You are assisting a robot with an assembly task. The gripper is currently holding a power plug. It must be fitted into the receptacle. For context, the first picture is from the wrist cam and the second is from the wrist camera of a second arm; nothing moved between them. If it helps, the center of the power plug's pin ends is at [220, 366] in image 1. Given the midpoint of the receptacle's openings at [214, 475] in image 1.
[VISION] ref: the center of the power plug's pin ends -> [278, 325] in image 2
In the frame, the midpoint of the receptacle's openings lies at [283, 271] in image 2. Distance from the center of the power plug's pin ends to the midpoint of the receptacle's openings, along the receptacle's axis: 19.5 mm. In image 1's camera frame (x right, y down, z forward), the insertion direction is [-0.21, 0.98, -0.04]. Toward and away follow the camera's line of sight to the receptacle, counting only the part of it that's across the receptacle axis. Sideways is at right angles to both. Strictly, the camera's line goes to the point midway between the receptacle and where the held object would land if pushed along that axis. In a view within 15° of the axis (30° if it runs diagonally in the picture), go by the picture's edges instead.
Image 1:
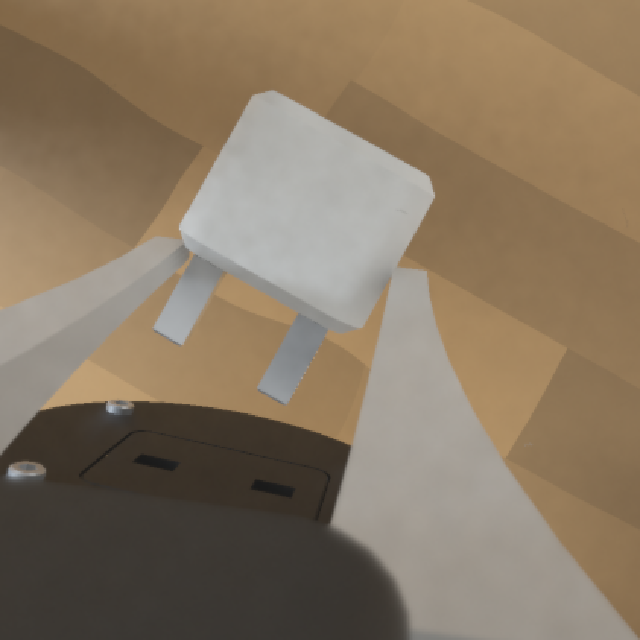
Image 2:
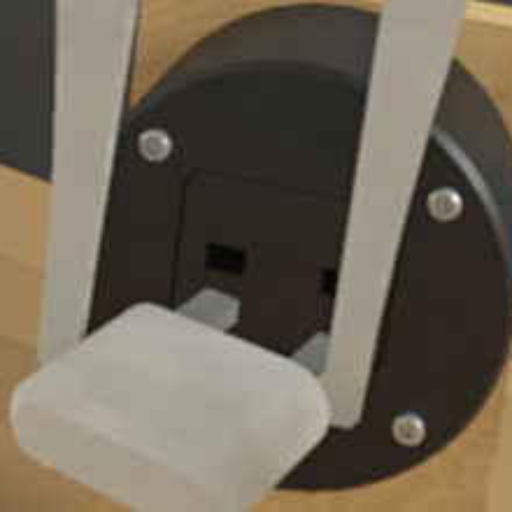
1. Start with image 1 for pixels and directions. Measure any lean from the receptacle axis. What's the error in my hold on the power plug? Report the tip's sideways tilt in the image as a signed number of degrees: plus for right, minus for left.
-17°
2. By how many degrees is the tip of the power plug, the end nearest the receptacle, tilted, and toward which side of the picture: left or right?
17° to the left
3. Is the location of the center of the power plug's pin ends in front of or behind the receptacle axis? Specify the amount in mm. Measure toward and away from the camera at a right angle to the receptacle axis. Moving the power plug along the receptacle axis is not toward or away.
0.5 mm behind
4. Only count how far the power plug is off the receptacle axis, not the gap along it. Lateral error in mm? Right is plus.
-3.2 mm
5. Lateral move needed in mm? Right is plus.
3.2 mm
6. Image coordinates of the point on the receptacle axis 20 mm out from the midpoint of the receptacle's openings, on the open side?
[238, 367]
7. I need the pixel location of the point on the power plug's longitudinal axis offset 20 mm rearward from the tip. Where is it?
[273, 271]
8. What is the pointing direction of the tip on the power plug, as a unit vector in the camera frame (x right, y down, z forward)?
[-0.48, 0.87, -0.04]
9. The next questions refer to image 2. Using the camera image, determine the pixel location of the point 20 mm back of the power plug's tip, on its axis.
[216, 376]
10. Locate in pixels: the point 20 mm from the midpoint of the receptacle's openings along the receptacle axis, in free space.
[259, 323]
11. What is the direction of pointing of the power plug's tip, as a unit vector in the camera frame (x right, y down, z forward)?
[0.48, -0.13, 0.87]
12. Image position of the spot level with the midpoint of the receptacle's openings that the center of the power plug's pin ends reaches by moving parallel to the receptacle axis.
[300, 275]
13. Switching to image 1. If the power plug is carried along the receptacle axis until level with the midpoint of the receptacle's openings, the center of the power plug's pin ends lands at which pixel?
[197, 471]
